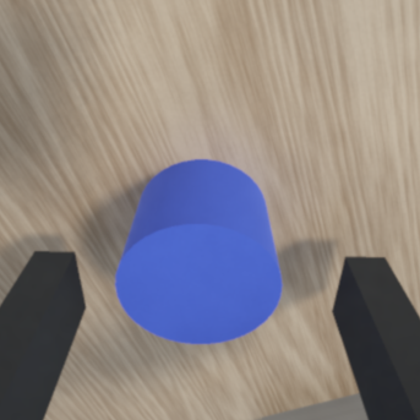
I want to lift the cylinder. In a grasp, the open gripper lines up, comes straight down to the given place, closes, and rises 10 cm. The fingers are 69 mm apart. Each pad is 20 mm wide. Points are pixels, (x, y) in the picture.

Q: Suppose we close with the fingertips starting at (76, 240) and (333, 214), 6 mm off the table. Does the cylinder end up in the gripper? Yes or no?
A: Yes
